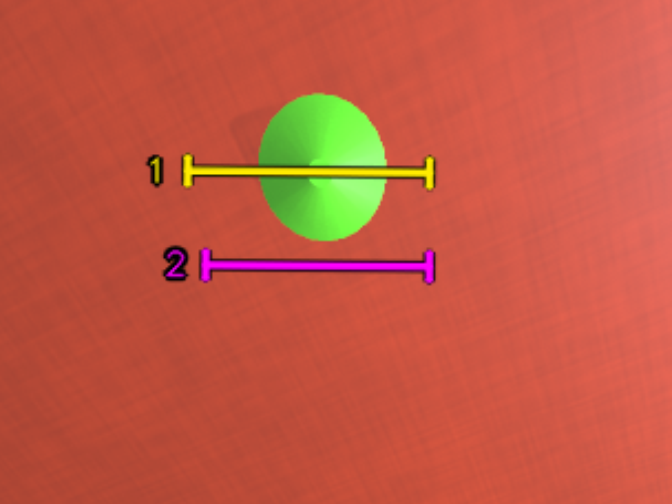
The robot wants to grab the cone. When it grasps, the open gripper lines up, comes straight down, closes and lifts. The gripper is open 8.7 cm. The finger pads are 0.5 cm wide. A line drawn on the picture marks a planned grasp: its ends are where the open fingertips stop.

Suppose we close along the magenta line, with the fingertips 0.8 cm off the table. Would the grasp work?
No
